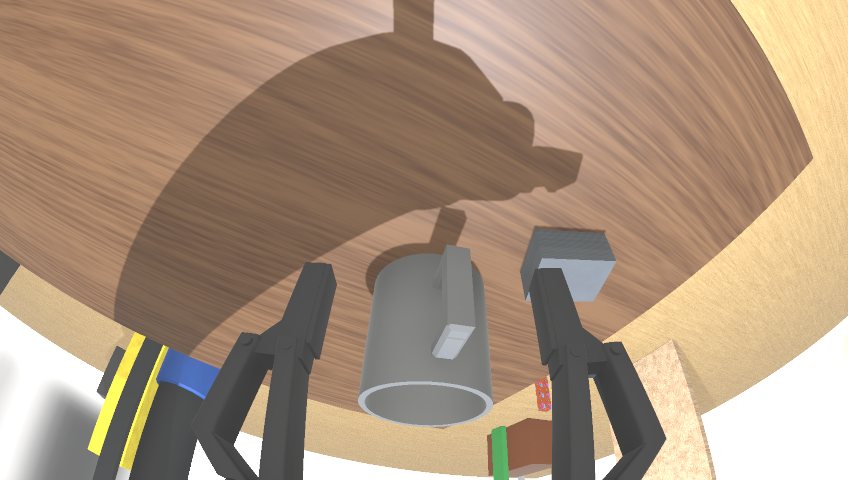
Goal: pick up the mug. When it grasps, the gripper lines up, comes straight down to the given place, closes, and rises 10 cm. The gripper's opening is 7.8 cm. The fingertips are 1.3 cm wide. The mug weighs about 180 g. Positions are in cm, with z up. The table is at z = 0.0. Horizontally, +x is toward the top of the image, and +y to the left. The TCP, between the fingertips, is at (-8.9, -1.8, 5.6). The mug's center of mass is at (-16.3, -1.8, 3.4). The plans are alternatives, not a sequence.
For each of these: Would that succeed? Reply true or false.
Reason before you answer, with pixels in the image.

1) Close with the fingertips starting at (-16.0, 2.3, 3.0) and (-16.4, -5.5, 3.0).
Open fingertips: (361, 319) and (492, 326)
Their height above the table: 3.0 cm
Way in: clear.
The fingers overlap it by 5.0 cm from their tips.
Width at the pads: 7.0 cm
Once gripped, the pads press on it about 10° from head-on.
Weight: about 180 g
Center of mass: (430, 331), 0.2 cm horizontally from the middle of where it's gripped
The pads can hold that.
Answer: true

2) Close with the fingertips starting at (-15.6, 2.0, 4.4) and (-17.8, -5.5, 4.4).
Open fingertips: (361, 336) and (490, 359)
Their height above the table: 4.4 cm
Way in: clear.
The fingers overlap it by 3.5 cm from their tips.
Width at the pads: 7.0 cm
Once gripped, the pads press on it head-on.
Weight: about 180 g
Center of mass: (430, 331), 0.5 cm horizontally from the middle of where it's gripped
The pads can hold that.
Answer: true

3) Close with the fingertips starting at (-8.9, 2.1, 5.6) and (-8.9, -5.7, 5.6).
Open fingertips: (334, 273) and (531, 278)
Their height above the table: 5.6 cm
Way in: clear.
Between the pads: nothing. They close 1.1 cm to the side of it.
Answer: false

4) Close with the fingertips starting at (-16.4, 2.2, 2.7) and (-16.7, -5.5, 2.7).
Open fingertips: (363, 318) and (492, 325)
Their height above the table: 2.7 cm
Way in: clear.
The fingers overlap it by 5.3 cm from their tips.
Width at the pads: 7.0 cm
Once gripped, the pads press on it head-on.
Weight: about 180 g
Center of mass: (430, 331), 0.2 cm horizontally from the middle of where it's gripped
The pads can hold that.
Answer: true

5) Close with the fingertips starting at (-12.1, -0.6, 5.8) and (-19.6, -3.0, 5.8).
Open fingertips: (404, 326) and (448, 390)
Their height above the table: 5.8 cm
Way in: a finger hits the mug at (459, 422).
Answer: false

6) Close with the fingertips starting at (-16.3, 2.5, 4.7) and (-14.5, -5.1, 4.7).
Open fingertips: (355, 347) and (493, 334)
Their height above the table: 4.7 cm
Way in: clear.
The fingers overlap it by 3.2 cm from their tips.
Width at the pads: 6.7 cm
Once gripped, the pads press on it about 5° from head-on.
Weight: about 180 g
Center of mass: (430, 331), 1.0 cm horizontally from the middle of where it's gripped
The pads can hold that.
Answer: true
